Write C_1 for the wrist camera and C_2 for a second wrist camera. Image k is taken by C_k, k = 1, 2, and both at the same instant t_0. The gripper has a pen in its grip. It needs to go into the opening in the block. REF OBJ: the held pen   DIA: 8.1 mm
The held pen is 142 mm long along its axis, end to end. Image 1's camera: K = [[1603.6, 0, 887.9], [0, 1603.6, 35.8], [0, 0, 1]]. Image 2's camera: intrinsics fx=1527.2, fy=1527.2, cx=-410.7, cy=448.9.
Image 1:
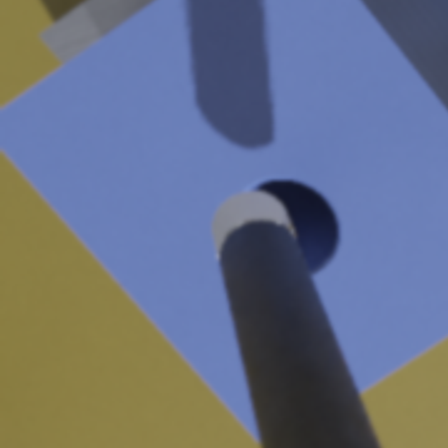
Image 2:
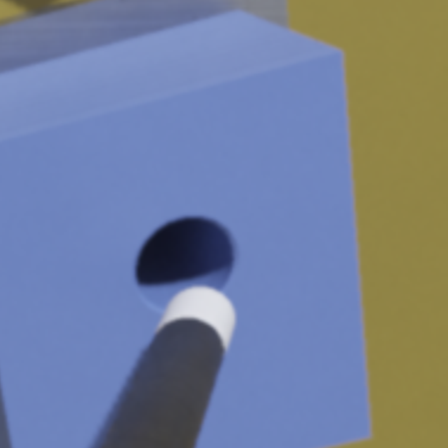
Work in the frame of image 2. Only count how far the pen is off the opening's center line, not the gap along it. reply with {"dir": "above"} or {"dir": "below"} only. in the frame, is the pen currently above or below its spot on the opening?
{"dir": "below"}
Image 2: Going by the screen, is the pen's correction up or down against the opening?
The correction is up on the screen.
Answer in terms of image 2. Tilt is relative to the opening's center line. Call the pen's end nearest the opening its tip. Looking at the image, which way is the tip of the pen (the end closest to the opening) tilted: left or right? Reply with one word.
right
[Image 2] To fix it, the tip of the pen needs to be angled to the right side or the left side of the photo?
It needs to be angled to the left side.
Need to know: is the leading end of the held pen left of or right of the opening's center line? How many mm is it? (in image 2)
left, 0.4 mm
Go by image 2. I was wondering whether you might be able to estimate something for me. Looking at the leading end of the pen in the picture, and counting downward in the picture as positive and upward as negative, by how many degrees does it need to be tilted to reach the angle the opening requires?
-2°
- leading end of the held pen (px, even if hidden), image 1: (249,223)
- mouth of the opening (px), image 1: (285,228)
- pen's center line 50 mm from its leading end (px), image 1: (294,366)
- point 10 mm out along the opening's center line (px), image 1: (255,262)
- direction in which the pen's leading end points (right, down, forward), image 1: [-0.43, -0.14, 0.89]
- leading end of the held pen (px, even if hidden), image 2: (199,317)
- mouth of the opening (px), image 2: (185,266)
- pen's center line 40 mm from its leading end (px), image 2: (159,421)
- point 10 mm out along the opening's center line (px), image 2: (214,291)
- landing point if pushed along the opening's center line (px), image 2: (177,296)
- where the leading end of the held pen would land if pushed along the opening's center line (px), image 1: (274,197)
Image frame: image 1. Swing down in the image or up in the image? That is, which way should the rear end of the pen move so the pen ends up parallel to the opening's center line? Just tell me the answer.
down
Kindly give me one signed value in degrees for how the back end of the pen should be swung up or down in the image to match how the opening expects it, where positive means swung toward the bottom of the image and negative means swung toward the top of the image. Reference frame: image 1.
+6°
